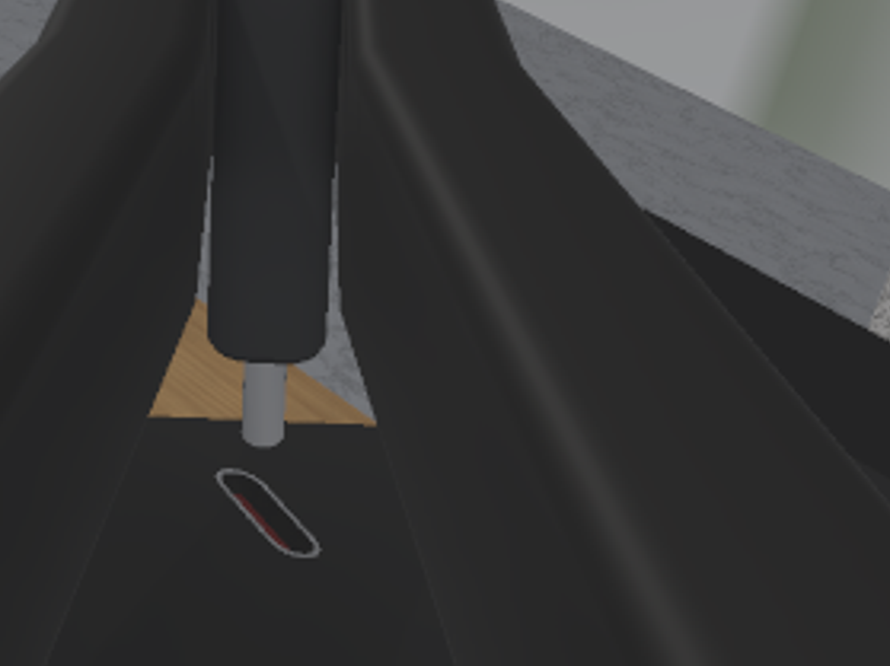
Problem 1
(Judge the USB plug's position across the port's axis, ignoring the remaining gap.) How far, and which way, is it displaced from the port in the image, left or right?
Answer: 2.3 mm left
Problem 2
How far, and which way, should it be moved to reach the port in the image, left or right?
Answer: 2.3 mm right
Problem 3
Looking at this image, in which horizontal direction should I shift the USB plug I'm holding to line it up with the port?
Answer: To the right.
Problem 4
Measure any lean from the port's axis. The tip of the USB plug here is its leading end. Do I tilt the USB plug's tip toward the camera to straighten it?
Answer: Yes.
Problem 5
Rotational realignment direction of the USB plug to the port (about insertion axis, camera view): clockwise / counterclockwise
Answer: counterclockwise
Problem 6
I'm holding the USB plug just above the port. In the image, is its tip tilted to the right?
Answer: Yes
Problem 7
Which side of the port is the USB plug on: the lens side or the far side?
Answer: the lens side
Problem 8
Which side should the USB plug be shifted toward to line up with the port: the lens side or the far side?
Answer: the far side
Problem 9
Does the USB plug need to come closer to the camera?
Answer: No.
